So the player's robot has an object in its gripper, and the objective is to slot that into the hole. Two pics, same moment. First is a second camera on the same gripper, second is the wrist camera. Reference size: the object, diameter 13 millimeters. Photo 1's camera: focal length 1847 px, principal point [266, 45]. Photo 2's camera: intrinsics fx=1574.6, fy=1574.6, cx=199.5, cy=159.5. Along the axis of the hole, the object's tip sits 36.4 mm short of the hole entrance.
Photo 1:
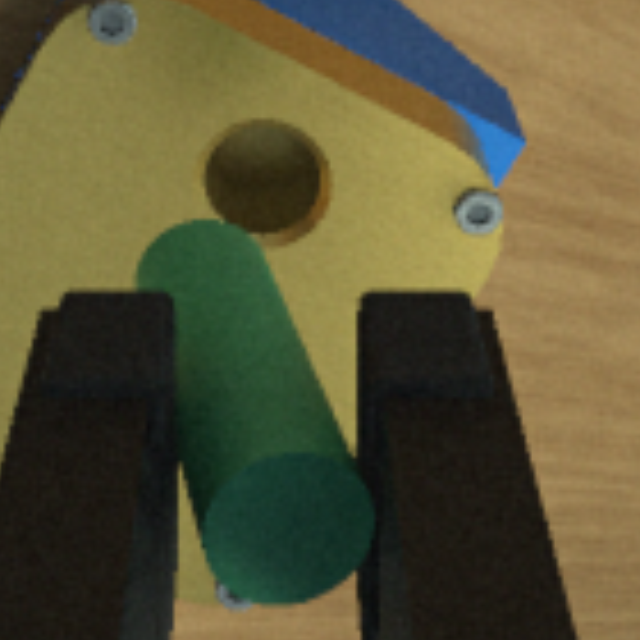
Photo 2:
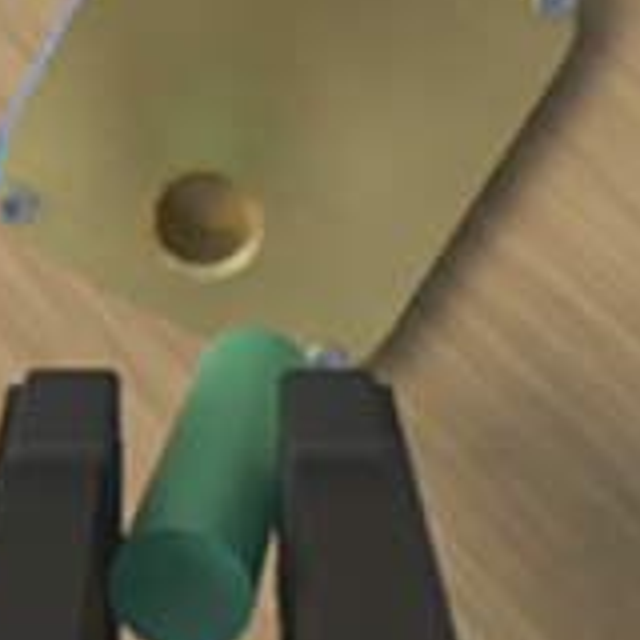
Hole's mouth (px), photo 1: [262, 185]
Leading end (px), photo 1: [201, 281]
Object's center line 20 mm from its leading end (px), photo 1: [236, 381]
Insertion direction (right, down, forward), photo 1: [0.00, -0.31, 0.95]
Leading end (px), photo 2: [254, 378]
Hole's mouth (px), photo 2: [203, 223]
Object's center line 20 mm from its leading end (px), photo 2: [225, 465]
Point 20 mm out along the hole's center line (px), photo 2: [203, 280]
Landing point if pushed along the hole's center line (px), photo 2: [245, 258]
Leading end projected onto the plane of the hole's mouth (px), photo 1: [212, 143]
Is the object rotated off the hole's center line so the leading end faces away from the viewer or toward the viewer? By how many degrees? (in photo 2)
0°
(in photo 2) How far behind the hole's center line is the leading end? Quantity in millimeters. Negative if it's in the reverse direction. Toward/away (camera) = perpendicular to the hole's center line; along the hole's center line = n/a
5.3
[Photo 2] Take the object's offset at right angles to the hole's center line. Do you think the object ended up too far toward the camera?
No
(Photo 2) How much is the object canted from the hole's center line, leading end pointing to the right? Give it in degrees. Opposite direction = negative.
11
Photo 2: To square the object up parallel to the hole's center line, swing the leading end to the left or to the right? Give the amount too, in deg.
11° left
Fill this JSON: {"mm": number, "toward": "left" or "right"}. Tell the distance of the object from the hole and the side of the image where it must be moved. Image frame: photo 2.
{"mm": 5.5, "toward": "left"}
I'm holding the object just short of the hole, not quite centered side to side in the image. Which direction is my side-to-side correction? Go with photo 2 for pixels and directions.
Leftward.
